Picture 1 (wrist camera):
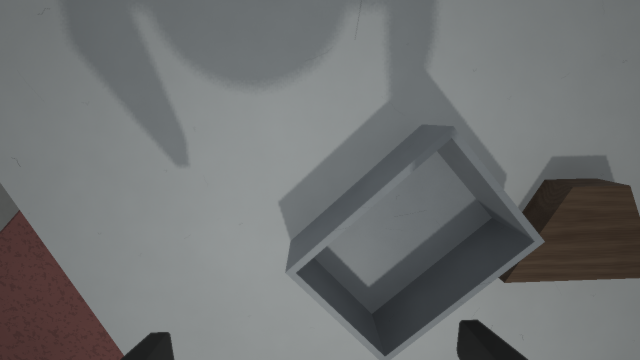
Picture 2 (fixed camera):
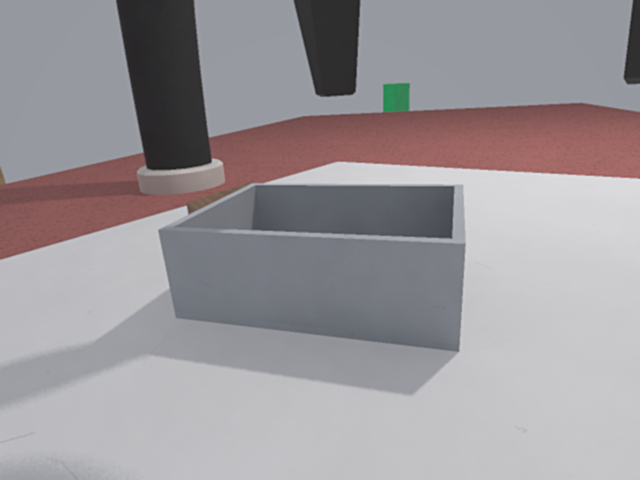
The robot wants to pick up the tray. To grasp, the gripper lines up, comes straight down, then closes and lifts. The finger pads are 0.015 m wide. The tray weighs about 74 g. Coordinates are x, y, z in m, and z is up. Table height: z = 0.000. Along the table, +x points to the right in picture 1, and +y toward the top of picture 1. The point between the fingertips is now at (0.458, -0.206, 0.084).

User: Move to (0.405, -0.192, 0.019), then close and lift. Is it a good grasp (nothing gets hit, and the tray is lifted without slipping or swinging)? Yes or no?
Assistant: No

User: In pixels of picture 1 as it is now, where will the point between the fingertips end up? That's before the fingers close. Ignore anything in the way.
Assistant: (225, 237)

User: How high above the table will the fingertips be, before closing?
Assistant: 0.019 m

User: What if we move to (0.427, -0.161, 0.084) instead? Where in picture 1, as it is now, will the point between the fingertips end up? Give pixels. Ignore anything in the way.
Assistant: (224, 232)

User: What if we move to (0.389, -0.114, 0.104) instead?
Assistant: (13, 78)

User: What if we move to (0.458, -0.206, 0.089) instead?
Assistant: (317, 353)
